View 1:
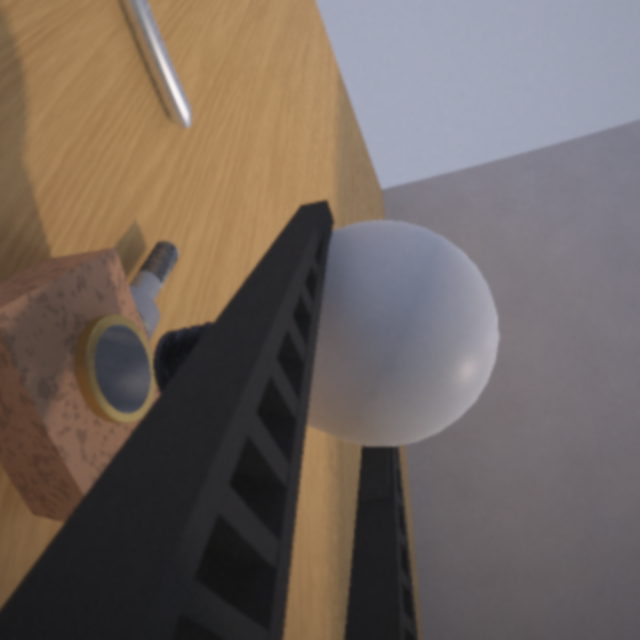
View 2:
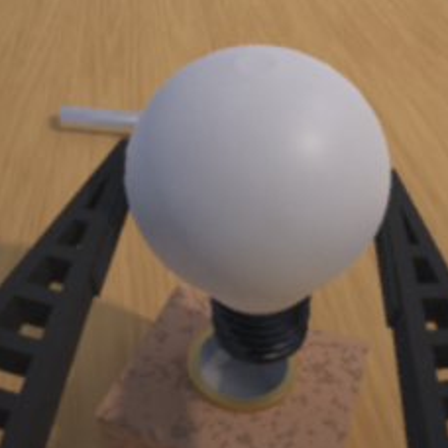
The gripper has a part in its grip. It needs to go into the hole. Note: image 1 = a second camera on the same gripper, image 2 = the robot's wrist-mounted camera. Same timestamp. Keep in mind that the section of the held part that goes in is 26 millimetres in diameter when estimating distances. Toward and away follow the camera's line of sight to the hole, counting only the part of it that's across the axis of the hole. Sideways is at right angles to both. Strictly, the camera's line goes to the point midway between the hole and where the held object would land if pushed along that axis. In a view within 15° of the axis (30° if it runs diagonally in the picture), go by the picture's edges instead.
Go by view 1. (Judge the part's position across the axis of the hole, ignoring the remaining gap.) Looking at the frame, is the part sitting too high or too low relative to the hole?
Too low
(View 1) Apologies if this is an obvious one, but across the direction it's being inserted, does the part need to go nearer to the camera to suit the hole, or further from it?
nearer
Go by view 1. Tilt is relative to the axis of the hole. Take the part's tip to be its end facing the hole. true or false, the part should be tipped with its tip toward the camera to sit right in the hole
true
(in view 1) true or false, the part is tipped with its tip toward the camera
false
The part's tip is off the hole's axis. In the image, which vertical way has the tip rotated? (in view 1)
Down
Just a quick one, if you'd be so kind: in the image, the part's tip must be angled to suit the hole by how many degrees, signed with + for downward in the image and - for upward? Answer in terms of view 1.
-4°
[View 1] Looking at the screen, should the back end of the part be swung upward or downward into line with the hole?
downward
